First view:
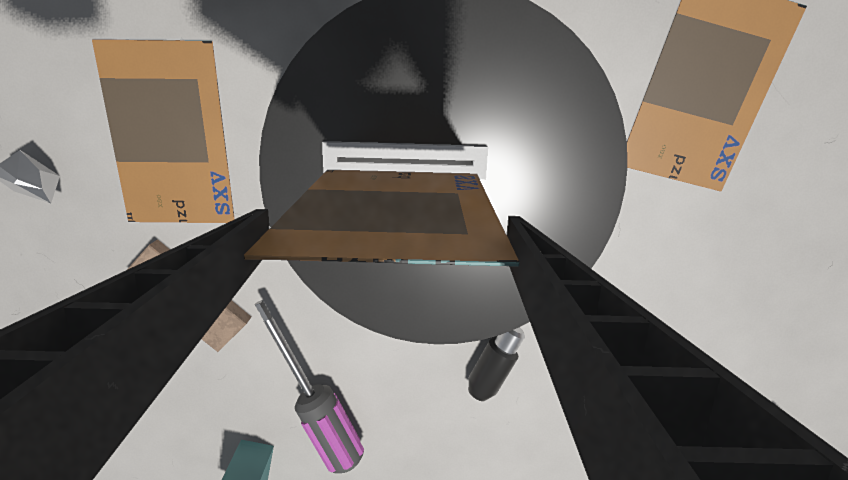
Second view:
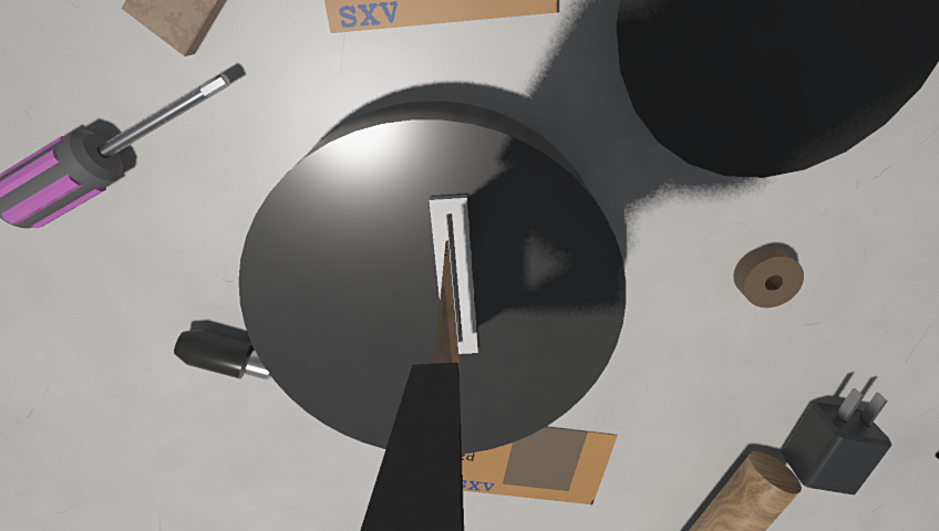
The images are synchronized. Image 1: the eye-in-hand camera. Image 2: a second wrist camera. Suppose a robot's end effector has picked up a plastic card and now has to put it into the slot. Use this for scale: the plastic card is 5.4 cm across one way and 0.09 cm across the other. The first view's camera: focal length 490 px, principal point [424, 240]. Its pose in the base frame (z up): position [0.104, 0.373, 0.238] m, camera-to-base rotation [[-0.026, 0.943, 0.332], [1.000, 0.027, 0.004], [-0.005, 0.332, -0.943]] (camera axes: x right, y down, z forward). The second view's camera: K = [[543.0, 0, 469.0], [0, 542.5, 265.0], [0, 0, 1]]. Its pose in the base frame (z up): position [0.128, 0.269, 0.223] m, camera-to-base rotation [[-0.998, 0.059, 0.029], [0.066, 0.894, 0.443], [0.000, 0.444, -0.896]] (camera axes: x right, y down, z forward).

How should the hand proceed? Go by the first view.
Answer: It's lined up and straight, so slide it straight in.
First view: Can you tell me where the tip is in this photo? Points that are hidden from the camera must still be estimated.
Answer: [402, 172]
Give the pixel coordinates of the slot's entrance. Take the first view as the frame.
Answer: [405, 161]
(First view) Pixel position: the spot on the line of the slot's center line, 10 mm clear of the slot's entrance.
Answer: [404, 166]
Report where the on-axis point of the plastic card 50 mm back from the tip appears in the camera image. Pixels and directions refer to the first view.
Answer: [393, 210]
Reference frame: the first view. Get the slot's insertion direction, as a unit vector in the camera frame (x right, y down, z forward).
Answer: [0.00, -0.33, 0.94]
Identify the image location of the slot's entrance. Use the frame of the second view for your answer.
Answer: [455, 281]
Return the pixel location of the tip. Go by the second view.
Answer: [453, 312]
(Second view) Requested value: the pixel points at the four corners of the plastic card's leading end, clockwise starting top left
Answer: [446, 244], [448, 243], [460, 372], [458, 372]
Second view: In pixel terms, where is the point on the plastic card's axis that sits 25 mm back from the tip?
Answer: [451, 355]
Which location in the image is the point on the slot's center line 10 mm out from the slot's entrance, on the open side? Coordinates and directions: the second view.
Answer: [454, 294]
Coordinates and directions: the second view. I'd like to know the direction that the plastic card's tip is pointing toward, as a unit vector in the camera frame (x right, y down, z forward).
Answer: [0.00, -0.44, 0.90]
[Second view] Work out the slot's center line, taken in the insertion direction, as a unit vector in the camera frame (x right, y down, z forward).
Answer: [0.00, -0.44, 0.90]
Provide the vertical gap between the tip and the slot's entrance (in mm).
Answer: 22.1 mm
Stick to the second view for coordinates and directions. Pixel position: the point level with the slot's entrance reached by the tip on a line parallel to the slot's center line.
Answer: [455, 281]
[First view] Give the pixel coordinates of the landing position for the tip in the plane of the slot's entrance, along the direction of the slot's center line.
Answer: [404, 161]
